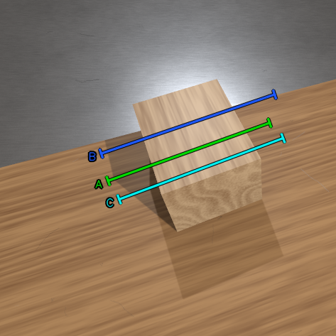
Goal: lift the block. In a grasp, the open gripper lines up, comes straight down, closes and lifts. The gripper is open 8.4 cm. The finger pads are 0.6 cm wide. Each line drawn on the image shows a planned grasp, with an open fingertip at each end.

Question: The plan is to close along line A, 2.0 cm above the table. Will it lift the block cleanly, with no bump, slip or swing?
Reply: Yes.
